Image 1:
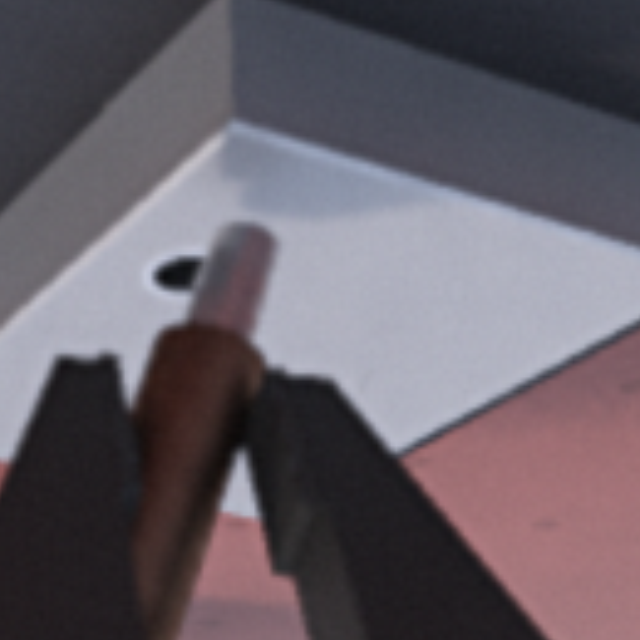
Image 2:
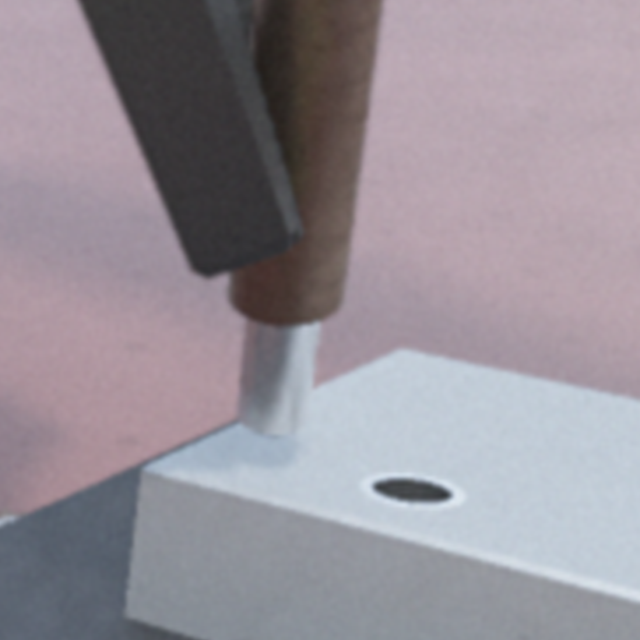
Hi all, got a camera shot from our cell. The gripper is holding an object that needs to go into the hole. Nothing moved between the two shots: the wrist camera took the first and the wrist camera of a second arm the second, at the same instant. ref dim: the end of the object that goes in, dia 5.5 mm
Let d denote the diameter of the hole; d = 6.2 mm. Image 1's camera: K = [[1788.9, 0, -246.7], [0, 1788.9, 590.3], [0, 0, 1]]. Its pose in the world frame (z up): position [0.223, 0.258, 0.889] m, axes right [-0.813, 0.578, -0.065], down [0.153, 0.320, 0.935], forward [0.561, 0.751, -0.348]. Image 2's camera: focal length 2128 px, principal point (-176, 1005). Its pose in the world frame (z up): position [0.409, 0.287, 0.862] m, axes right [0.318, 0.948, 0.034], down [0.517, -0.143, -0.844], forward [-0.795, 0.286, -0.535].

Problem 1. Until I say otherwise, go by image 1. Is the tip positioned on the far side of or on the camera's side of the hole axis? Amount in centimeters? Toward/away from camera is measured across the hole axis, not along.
1.1 cm to the camera's side
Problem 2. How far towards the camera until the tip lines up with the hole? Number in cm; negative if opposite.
-1.1
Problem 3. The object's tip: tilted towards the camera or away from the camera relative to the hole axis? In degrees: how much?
5 degrees away
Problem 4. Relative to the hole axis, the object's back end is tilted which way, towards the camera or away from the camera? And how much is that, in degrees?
5 degrees towards
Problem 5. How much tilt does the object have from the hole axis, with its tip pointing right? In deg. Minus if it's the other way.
17
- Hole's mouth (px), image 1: (190, 274)
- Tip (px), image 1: (250, 236)
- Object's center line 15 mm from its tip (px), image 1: (194, 399)
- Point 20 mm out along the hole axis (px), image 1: (195, 494)
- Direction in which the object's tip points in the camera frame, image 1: [0.37, -0.87, 0.33]
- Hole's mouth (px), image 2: (412, 491)
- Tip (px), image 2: (271, 423)
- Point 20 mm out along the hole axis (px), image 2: (462, 218)
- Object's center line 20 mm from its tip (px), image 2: (298, 179)
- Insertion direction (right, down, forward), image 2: [-0.03, 0.84, 0.54]
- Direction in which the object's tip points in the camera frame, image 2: [0.06, 0.65, 0.76]
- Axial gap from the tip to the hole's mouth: 0.3 cm
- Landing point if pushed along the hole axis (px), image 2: (265, 465)
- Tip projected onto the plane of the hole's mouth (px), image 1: (248, 199)
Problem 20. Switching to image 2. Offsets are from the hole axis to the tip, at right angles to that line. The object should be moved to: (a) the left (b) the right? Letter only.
b
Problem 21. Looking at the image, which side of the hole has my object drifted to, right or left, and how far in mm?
Left, 11 mm
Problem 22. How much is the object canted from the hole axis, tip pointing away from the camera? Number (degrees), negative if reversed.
18
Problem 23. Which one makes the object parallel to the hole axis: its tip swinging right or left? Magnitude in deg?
1 degree left
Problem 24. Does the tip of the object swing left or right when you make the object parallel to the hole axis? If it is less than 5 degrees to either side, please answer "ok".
ok
